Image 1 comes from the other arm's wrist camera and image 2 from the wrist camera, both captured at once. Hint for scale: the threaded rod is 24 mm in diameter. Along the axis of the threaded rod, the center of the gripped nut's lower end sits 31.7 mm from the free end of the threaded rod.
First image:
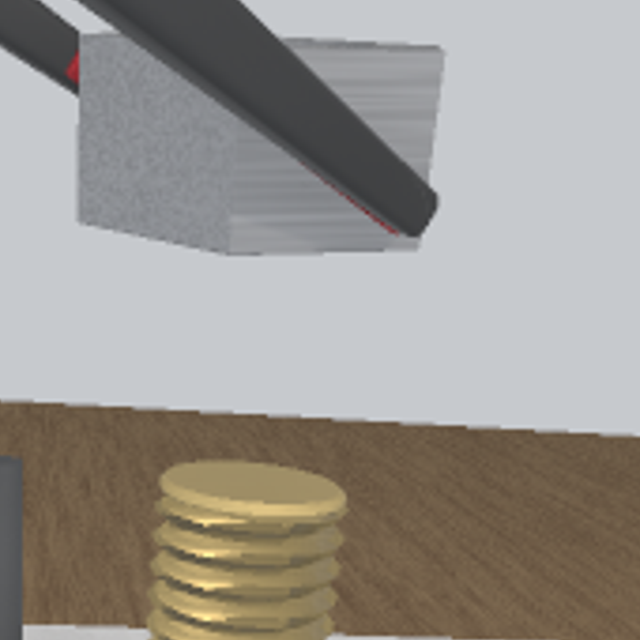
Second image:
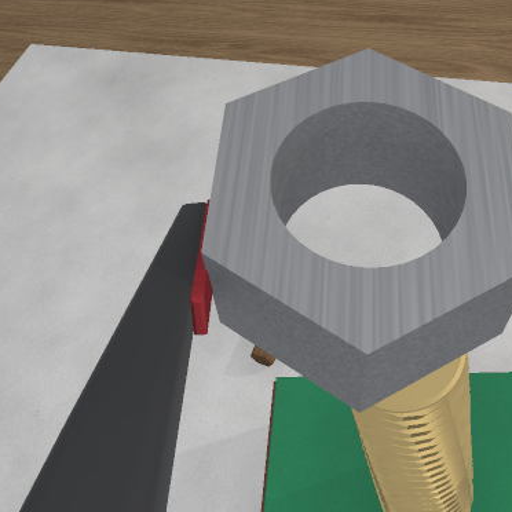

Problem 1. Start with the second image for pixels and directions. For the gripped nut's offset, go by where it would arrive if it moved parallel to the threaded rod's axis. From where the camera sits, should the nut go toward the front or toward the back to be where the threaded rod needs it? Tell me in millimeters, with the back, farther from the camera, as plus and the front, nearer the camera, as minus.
+1.0 mm

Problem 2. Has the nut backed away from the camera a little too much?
No

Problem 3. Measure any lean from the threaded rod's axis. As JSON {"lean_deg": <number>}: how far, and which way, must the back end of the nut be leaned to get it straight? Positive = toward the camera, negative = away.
{"lean_deg": -7}

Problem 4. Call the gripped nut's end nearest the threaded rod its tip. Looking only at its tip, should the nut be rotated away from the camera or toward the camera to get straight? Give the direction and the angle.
Toward the camera, 7°

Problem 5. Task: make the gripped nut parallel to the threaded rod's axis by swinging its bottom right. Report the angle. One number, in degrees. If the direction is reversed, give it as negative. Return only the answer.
+8
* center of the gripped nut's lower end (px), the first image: (254, 219)
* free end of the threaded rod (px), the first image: (252, 481)
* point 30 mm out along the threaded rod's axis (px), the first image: (275, 236)
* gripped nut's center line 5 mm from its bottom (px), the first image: (257, 177)
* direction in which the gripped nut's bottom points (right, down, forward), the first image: [-0.04, 0.93, 0.36]
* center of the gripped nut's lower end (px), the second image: (361, 254)
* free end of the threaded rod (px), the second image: (400, 344)
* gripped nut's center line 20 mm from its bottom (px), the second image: (368, 179)
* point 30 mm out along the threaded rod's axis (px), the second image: (384, 251)
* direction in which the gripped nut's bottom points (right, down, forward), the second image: [-0.01, 0.64, 0.77]
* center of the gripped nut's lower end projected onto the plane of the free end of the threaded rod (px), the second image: (382, 353)
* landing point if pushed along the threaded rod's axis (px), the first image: (231, 475)

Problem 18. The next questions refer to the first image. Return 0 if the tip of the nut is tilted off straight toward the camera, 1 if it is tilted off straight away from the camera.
1

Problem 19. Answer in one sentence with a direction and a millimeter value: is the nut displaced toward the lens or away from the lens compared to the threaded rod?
It is displaced 2.2 mm away from the lens.

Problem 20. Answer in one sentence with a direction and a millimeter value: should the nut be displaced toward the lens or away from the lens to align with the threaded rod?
It should be displaced 2.2 mm toward the lens.
